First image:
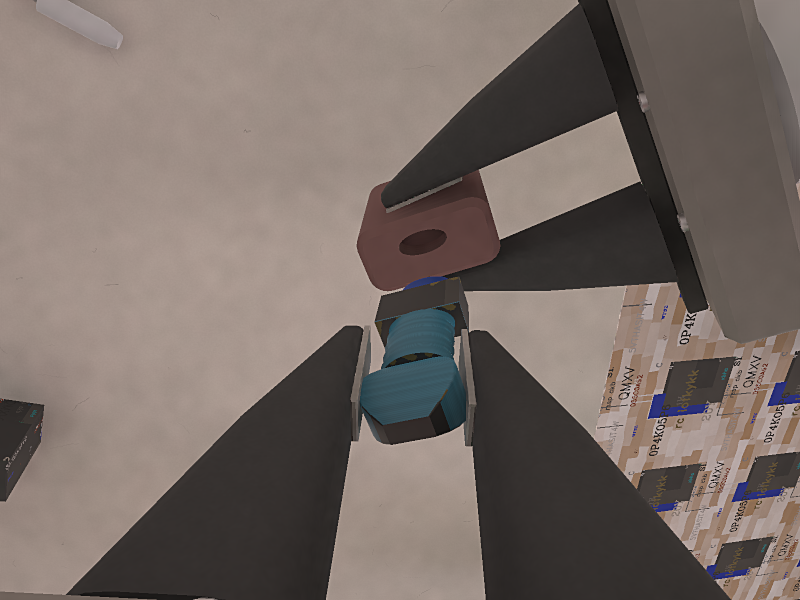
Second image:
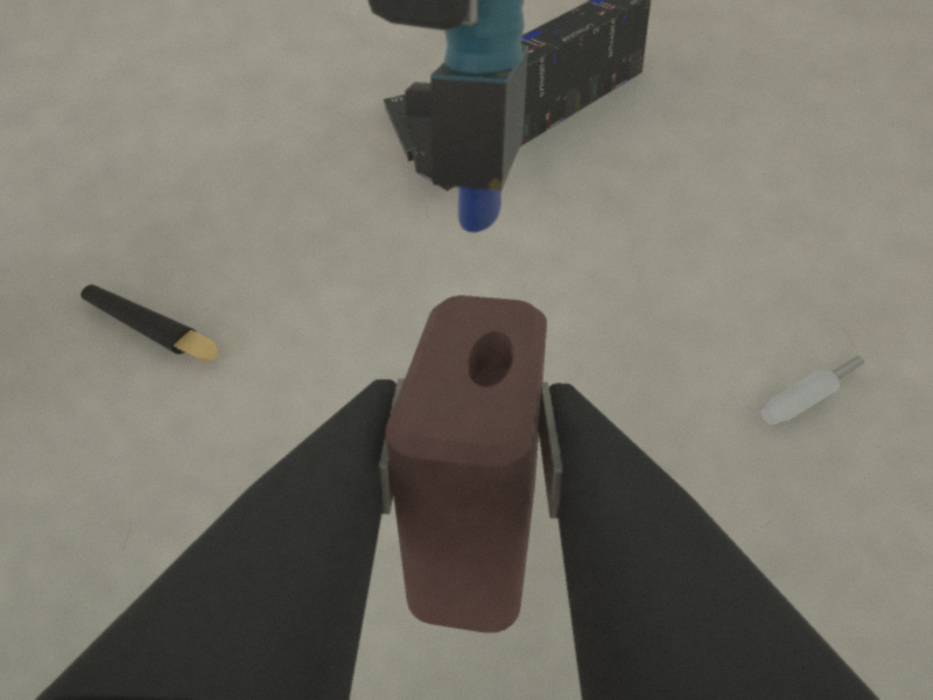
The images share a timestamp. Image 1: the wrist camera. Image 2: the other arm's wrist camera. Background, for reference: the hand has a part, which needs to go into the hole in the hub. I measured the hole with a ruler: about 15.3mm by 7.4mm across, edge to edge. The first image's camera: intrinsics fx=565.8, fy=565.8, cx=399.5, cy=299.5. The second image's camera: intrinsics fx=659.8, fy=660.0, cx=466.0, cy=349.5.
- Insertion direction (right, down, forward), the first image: [0.04, -0.48, 0.88]
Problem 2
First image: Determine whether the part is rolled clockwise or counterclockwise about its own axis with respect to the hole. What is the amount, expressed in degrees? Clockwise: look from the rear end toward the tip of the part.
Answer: Clockwise, 1 deg
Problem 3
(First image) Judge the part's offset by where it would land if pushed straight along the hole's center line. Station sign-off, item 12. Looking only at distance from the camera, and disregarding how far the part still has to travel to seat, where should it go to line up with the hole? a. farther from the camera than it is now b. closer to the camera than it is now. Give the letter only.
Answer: b
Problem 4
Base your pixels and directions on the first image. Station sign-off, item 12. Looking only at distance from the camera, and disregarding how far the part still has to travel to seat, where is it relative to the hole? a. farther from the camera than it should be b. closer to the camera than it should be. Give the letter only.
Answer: a
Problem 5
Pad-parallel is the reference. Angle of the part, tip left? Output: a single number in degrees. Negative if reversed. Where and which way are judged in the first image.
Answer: -3
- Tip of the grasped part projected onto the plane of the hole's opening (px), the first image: (426, 246)
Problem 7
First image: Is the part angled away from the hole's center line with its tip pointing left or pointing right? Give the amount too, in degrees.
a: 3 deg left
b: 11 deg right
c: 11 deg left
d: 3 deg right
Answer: d
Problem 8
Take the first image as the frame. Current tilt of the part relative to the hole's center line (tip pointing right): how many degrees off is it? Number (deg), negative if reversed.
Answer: 3
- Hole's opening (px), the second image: (490, 357)
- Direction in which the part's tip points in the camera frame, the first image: [0.09, -0.48, 0.87]
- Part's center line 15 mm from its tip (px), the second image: (482, 106)
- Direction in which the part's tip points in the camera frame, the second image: [-0.01, 0.82, 0.57]
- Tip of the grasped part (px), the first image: (426, 286)
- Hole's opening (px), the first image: (422, 242)
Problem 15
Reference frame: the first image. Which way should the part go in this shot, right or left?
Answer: It should go left.
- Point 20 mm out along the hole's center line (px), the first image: (422, 271)
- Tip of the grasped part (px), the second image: (479, 213)
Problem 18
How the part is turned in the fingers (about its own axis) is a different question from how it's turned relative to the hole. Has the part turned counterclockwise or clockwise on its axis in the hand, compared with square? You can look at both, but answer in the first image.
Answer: Counterclockwise
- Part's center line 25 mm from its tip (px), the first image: (420, 337)
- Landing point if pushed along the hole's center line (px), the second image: (480, 358)
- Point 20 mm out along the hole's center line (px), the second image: (491, 253)
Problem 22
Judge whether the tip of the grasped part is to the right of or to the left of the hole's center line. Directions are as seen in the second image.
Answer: Left
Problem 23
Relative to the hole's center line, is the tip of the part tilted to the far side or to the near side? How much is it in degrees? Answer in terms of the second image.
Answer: Near side, 3 deg
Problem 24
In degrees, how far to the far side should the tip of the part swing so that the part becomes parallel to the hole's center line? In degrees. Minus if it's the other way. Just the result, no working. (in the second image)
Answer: 3
